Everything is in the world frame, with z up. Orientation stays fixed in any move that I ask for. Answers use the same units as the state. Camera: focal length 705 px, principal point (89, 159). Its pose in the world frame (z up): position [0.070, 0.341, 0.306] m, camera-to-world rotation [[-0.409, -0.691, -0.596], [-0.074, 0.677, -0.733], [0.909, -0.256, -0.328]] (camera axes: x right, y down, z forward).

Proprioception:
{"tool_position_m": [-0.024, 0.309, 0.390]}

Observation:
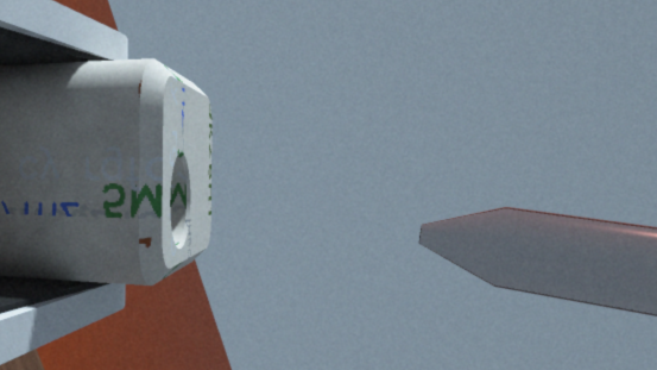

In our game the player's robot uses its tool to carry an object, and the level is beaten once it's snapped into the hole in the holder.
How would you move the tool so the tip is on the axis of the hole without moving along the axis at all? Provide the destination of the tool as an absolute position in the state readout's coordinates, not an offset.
[-0.011, 0.316, 0.391]
